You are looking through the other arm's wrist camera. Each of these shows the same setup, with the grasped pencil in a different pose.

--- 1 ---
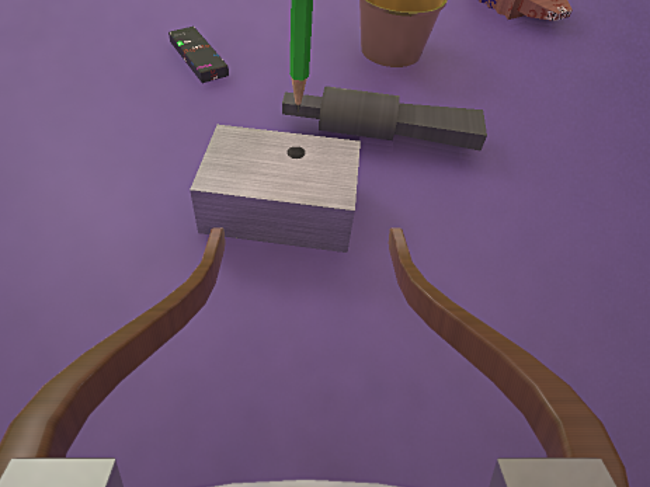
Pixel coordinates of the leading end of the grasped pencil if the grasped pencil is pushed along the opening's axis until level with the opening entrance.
x=296, y=152

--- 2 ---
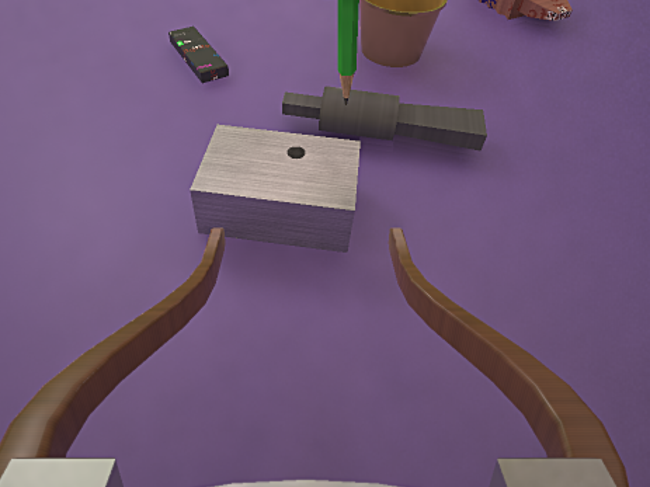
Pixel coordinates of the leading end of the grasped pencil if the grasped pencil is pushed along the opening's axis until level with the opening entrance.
x=341, y=138

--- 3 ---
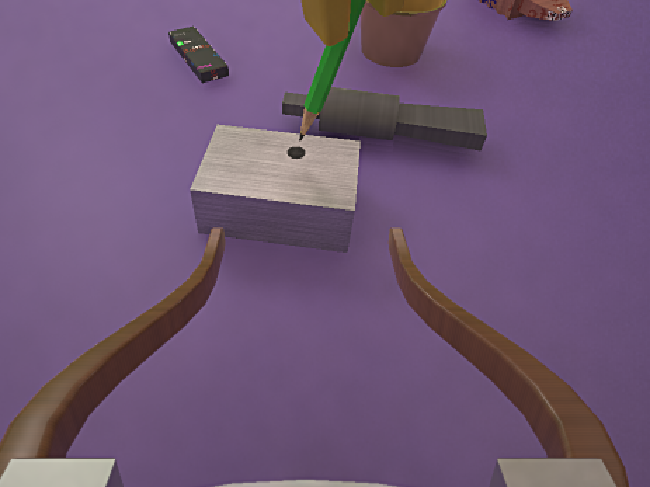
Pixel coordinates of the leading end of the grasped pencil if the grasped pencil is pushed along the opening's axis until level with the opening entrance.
x=299, y=156
